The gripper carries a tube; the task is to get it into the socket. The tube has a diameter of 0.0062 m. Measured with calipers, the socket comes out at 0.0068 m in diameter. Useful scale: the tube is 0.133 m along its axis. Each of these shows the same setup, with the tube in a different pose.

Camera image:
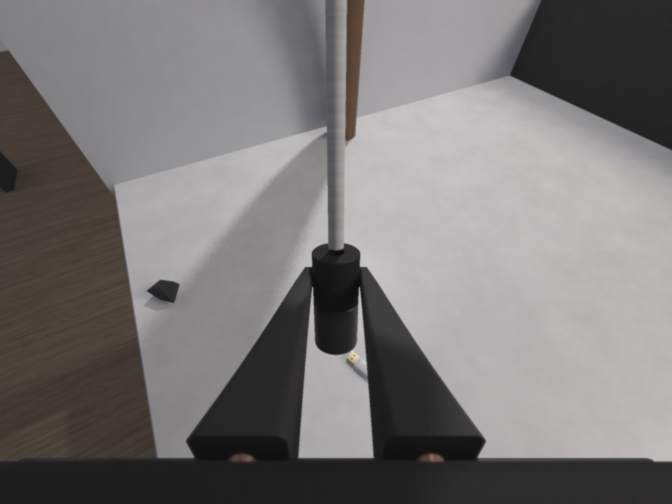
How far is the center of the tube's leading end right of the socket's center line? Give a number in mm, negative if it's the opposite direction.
0.0

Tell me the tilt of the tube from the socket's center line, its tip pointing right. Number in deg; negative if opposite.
0

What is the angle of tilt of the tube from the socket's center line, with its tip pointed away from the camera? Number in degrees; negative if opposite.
0

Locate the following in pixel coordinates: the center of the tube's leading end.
(336, 246)

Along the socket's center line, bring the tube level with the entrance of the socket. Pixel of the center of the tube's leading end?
(336, 252)

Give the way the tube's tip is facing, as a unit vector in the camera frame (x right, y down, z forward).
[0.00, 0.90, 0.43]

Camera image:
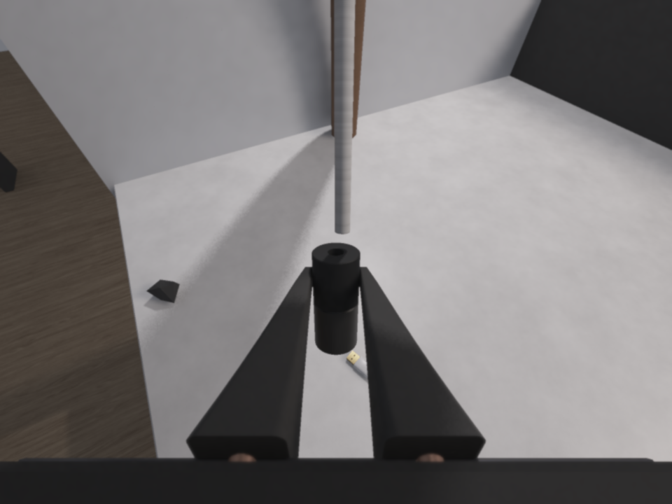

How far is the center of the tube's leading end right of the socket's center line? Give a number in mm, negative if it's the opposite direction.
2.5

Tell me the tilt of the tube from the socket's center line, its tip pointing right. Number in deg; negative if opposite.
0

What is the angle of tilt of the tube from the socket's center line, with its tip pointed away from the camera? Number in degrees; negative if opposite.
0

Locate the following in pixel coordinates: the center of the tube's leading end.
(342, 231)

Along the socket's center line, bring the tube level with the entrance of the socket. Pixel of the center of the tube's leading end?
(342, 248)

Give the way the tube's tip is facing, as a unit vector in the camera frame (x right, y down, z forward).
[0.00, 0.90, 0.43]

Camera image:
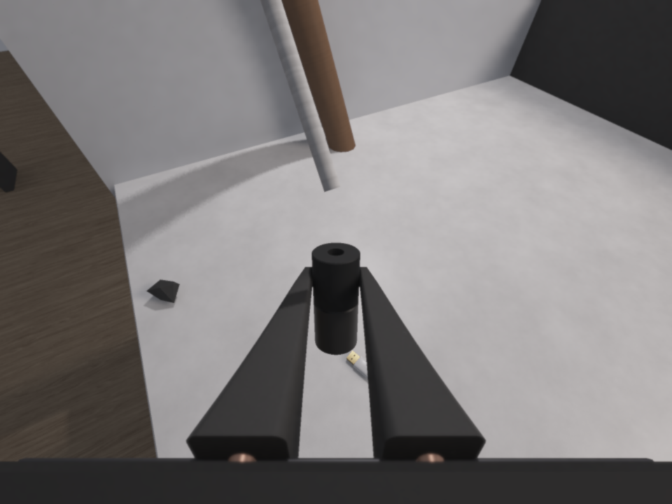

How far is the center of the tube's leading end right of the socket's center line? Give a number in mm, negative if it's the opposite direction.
-1.3

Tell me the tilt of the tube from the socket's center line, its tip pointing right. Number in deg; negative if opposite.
18

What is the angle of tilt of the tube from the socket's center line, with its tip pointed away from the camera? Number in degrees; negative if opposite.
-12

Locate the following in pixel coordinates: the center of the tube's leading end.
(332, 189)

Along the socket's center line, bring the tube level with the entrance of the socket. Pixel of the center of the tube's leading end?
(332, 254)

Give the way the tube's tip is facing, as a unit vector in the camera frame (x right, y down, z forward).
[0.31, 0.92, 0.23]

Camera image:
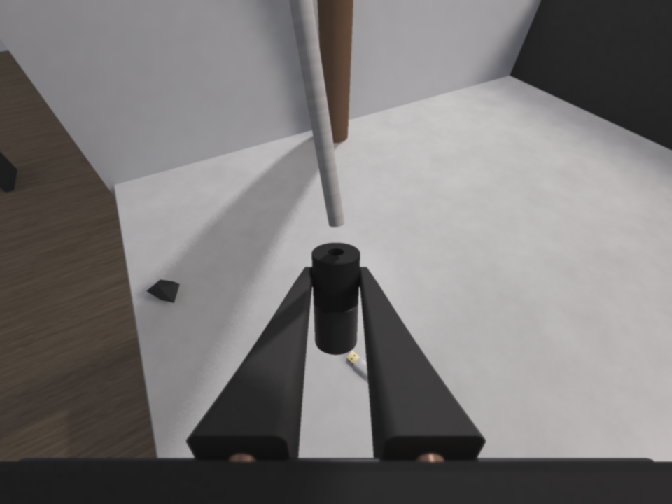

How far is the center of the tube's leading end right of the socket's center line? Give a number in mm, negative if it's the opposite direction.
0.3

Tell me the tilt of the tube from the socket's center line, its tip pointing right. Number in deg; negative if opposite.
8

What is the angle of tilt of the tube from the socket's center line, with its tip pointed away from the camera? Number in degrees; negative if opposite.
5

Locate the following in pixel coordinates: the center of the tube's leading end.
(336, 223)

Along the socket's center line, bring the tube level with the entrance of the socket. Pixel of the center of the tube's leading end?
(336, 251)

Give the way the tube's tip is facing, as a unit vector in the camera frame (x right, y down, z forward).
[0.15, 0.85, 0.51]
